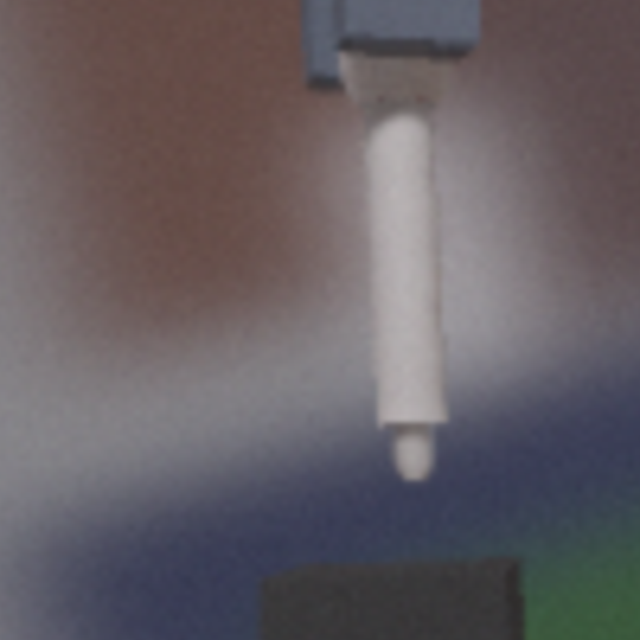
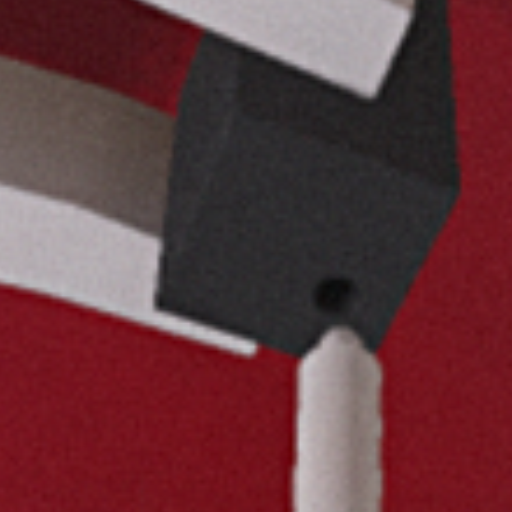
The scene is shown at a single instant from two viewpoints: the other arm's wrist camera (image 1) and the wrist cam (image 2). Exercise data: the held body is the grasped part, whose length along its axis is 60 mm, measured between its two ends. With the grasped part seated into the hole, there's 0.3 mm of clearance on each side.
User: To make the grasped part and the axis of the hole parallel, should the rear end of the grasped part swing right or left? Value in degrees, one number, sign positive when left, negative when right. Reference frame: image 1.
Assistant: -1

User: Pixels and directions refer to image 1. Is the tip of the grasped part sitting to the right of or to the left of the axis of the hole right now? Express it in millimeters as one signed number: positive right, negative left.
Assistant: -2

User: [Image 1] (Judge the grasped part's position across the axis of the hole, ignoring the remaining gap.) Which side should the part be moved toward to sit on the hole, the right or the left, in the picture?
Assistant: right
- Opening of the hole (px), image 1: [435, 563]
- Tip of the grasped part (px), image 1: [414, 480]
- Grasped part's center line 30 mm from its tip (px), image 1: [400, 167]
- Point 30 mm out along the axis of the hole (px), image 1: [424, 250]
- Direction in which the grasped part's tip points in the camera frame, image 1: [0.05, 1.00, 0.00]
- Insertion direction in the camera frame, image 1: [0.04, 1.00, -0.01]
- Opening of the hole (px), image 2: [336, 296]
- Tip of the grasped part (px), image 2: [340, 337]
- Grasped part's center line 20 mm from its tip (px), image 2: [338, 490]
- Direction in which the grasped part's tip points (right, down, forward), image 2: [0.01, -0.74, 0.67]
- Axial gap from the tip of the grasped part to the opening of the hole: 8 mm
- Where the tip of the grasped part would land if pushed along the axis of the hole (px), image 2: [341, 281]
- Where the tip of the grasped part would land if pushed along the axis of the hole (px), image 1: [417, 563]
